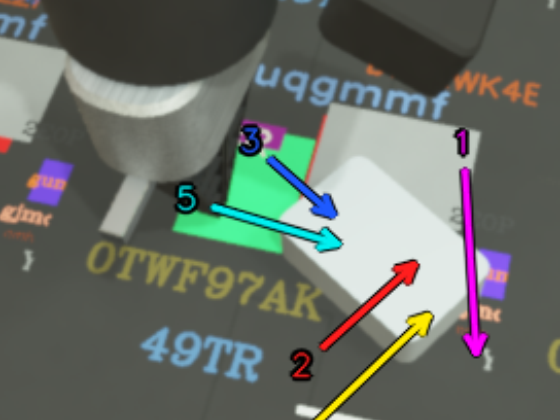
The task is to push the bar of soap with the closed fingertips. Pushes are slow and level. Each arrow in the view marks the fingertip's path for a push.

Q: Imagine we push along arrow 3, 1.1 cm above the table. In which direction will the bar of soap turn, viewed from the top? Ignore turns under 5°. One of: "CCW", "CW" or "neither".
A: neither
